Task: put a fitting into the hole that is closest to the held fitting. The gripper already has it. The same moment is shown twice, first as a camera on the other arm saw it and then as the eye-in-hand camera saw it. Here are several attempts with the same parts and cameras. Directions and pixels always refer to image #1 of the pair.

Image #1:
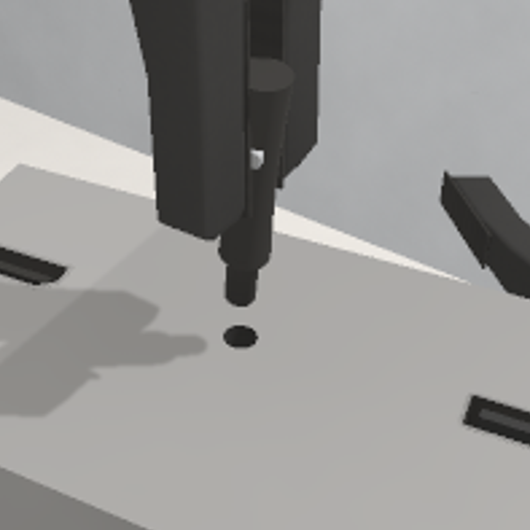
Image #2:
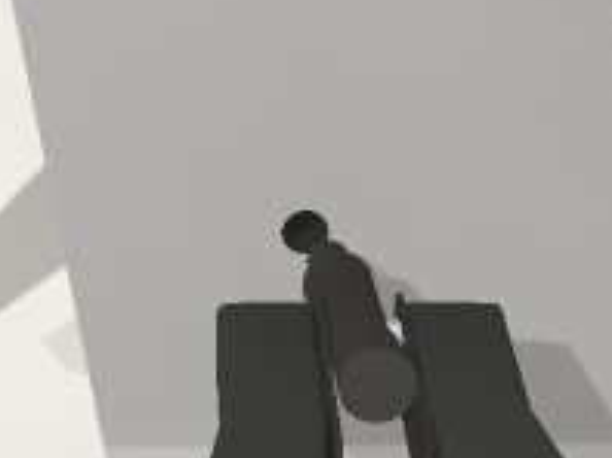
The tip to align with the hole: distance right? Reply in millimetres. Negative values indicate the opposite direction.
0.1

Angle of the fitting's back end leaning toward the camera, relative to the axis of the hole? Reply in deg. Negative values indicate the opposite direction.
5

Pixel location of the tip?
x=239, y=296

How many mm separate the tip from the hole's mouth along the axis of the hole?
7.7 mm

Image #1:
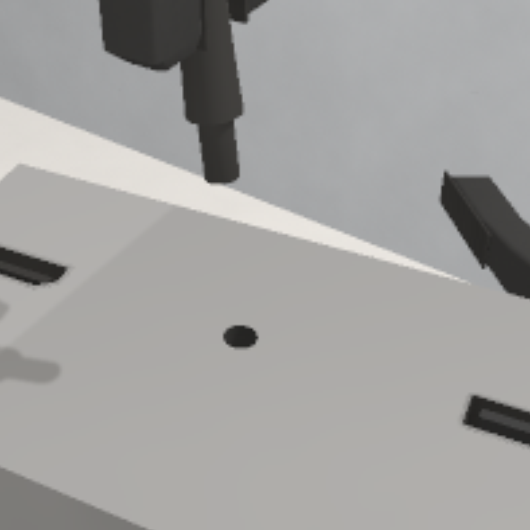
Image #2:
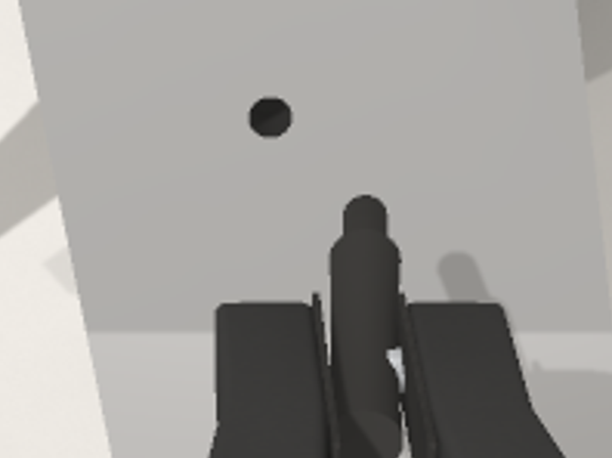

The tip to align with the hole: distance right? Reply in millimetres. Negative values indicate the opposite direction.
2.0

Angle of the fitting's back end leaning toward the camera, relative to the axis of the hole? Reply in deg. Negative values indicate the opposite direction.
-9

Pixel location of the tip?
x=222, y=177

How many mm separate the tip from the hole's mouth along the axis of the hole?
27.9 mm

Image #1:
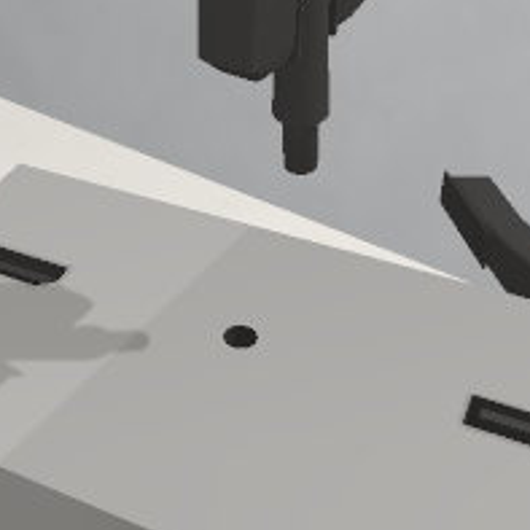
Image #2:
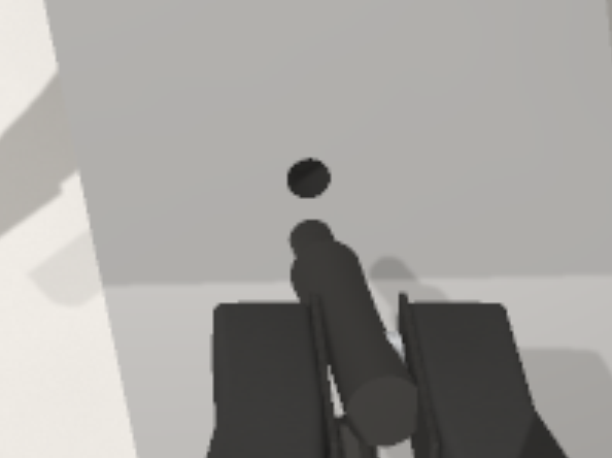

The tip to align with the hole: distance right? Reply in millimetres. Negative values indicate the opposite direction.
-6.2

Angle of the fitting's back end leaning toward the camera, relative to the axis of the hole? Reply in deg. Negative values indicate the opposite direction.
4

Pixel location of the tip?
x=300, y=164

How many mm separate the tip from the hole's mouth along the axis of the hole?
25.6 mm

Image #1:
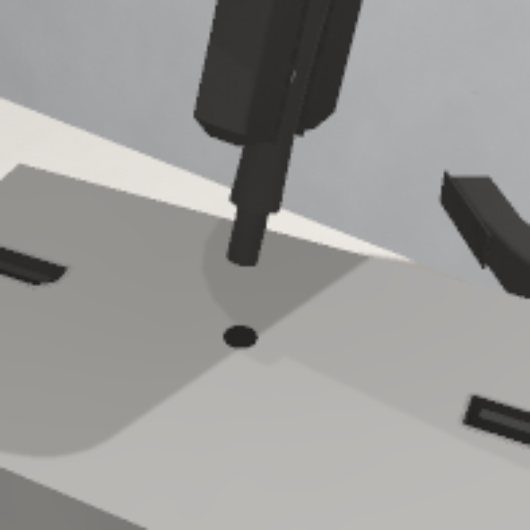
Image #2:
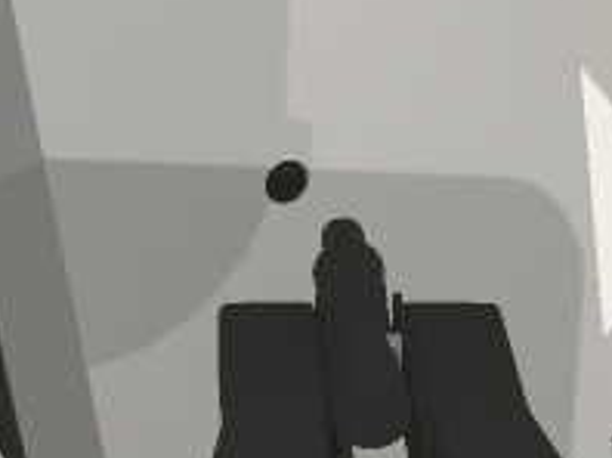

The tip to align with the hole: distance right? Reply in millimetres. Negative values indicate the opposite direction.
-0.1

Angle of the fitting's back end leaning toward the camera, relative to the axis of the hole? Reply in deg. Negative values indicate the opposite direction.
-17

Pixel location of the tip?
x=241, y=260

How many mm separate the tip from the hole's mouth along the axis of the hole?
11.7 mm
